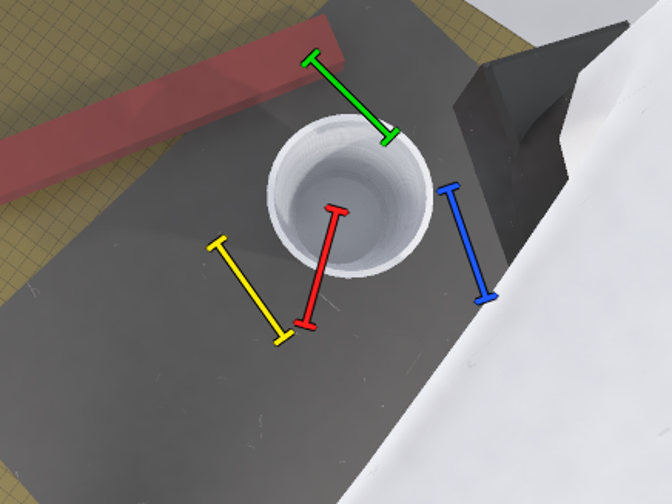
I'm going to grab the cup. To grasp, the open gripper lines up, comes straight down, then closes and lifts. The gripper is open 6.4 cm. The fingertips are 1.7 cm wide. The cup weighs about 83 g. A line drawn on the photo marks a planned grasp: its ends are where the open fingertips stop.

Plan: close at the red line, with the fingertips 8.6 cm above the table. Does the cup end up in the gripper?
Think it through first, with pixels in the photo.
Open fingertips: (305, 324) and (336, 210)
Way in: clear.
The fingers overlap it by 1.6 cm from their tips.
Width at the pads: 0.7 cm
Once gripped, the pads press on it about 10° from head-on.
Weight: about 83 g
Center of mass: (343, 209), 4.1 cm horizontally from the middle of where it's gripped
The pads can hold that.
Answer: Yes.
